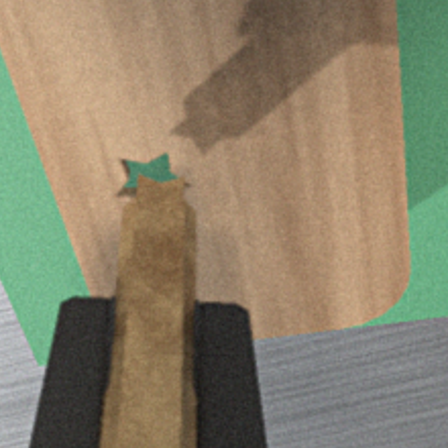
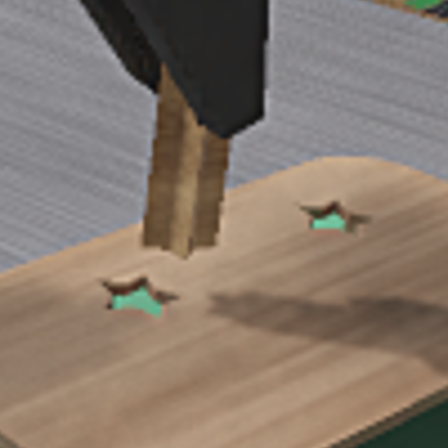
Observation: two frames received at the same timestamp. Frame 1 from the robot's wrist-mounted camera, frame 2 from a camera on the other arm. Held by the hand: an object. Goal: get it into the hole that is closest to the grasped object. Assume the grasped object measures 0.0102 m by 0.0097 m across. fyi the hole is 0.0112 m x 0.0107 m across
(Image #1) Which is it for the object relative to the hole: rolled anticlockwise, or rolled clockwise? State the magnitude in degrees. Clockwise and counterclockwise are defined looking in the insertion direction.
clockwise, 14°
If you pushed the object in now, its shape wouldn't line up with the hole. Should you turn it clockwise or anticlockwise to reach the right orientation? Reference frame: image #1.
Turn it anticlockwise.
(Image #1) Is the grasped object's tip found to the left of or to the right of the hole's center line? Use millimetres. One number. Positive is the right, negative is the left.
1.4
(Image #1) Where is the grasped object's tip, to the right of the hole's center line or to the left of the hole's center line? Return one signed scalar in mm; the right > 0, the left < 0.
1.4
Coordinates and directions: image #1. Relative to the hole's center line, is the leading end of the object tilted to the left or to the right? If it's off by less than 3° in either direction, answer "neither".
neither
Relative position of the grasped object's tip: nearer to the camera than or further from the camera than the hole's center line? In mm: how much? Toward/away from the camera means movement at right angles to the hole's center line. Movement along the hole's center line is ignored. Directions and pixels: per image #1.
nearer, 3.6 mm
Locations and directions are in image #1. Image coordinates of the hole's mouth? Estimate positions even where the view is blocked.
(151, 181)
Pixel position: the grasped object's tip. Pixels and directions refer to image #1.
(160, 199)
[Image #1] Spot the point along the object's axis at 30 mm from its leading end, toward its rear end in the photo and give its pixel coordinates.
(152, 371)
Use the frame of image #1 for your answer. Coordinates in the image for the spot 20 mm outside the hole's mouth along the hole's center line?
(146, 278)
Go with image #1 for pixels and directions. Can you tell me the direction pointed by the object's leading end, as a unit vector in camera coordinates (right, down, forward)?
[0.01, -0.63, 0.77]
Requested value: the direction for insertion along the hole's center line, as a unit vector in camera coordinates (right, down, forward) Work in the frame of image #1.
[0.01, -0.63, 0.77]
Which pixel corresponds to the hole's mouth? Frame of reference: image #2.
(139, 294)
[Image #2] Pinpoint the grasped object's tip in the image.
(175, 241)
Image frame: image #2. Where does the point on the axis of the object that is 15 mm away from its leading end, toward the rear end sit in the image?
(188, 138)
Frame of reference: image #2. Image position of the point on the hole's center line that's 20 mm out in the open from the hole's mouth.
(156, 160)
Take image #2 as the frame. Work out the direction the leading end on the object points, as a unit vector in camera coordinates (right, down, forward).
[-0.02, 0.91, 0.40]
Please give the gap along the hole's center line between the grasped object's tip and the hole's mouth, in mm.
8.2 mm
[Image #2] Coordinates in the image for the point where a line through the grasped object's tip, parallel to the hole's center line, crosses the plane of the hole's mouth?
(167, 295)
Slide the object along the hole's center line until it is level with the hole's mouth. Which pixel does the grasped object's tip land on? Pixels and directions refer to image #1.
(161, 163)
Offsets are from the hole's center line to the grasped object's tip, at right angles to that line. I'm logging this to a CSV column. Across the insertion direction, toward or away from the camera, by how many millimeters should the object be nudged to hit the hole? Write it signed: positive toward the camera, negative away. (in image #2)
1.0
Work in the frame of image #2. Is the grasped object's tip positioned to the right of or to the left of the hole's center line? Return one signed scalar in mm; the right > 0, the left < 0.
3.7
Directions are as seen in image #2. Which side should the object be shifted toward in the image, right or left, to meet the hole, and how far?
Left, 3.7 mm
